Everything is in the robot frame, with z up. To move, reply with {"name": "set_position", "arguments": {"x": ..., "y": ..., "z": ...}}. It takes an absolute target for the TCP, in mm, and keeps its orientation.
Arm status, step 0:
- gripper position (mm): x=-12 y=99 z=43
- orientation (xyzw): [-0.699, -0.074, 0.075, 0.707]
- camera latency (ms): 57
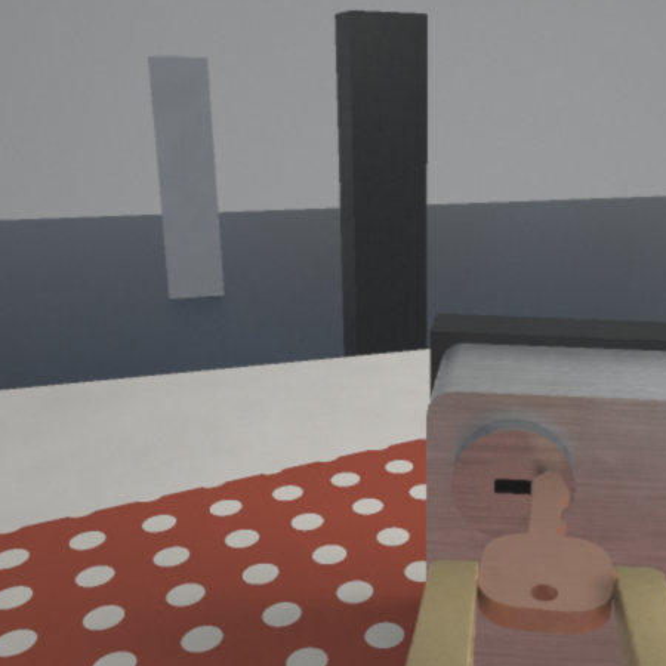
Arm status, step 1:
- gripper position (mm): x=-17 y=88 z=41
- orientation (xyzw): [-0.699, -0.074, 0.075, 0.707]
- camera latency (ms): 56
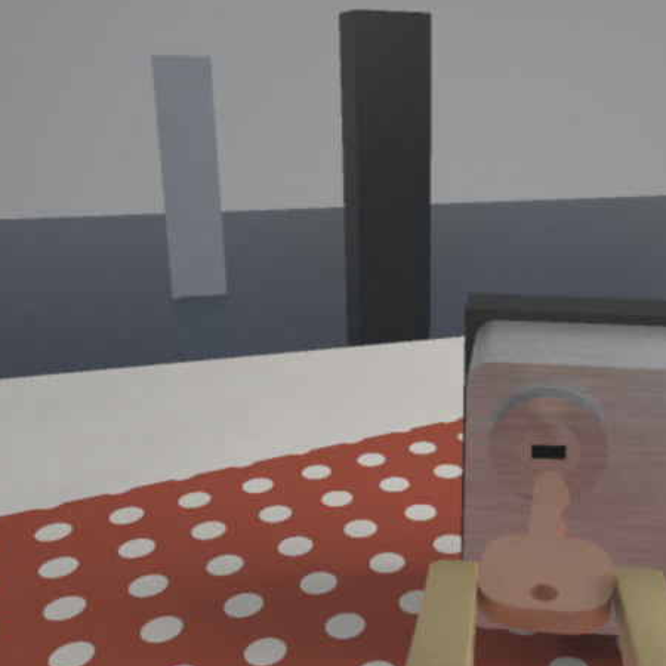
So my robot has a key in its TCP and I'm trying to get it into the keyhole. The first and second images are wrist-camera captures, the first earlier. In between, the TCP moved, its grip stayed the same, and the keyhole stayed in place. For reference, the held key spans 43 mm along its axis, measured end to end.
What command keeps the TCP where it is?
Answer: {"name": "set_position", "arguments": {"x": -17, "y": 88, "z": 41}}
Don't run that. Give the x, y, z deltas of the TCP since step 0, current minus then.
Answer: x=-5 y=-11 z=-2
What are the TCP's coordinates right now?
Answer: x=-17 y=88 z=41
